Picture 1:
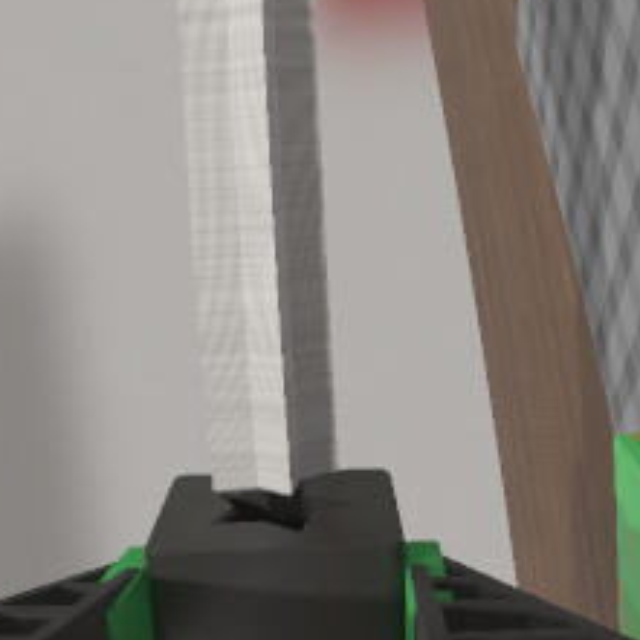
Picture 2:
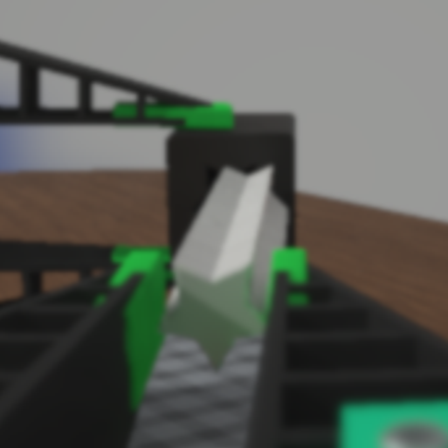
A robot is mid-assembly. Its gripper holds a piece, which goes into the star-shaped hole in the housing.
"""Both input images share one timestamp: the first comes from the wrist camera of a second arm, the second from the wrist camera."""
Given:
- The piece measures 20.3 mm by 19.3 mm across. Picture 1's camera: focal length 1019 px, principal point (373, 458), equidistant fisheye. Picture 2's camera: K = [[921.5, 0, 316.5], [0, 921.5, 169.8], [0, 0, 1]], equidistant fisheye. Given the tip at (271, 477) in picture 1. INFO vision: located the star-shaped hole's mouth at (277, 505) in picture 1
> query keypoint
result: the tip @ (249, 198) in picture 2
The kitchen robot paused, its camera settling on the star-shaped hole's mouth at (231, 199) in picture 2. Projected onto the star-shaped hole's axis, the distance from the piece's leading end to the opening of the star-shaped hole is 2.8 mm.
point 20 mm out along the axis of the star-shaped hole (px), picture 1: (271, 379)
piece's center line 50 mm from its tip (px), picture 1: (249, 158)
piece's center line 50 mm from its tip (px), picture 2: (236, 240)
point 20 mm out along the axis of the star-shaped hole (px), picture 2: (225, 216)
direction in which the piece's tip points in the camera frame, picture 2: [-0.01, -0.15, 0.99]
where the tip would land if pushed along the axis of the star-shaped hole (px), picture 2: (250, 195)
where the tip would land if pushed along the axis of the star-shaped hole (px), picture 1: (272, 494)
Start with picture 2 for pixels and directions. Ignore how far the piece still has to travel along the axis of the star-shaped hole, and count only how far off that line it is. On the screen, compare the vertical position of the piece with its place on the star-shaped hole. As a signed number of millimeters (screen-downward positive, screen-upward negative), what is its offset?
-1.1 mm
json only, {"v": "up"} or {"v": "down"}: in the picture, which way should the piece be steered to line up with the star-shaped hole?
{"v": "down"}
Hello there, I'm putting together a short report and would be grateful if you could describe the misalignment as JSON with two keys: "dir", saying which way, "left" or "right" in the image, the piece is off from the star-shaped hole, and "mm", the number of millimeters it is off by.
{"dir": "right", "mm": 5.3}
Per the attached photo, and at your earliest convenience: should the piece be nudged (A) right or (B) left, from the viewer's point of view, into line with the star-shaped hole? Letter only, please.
B
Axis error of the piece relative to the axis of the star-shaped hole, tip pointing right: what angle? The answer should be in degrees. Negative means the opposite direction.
0
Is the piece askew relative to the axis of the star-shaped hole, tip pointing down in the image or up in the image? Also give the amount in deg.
down, 1°
